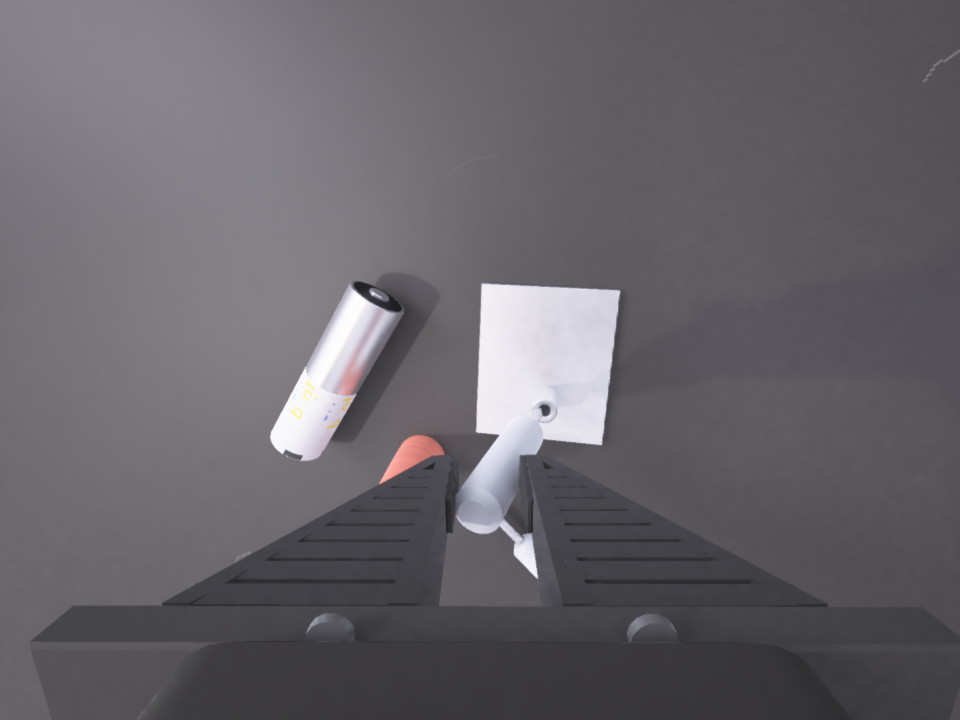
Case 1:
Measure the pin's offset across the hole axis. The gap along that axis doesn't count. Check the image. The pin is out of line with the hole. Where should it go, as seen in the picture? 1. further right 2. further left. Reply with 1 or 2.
1

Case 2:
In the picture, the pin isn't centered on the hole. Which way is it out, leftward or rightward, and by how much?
Leftward, 1.4 mm

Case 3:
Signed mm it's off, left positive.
1.4 mm

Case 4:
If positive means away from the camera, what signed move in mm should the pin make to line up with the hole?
+1.0 mm

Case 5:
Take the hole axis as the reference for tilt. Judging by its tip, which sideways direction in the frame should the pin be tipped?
Left

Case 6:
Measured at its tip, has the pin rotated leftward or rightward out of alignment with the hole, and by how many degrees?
Rightward, 11°

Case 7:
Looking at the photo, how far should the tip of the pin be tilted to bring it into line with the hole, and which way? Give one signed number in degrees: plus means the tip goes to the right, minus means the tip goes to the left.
-11°

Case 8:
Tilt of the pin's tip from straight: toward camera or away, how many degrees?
Toward, 2°
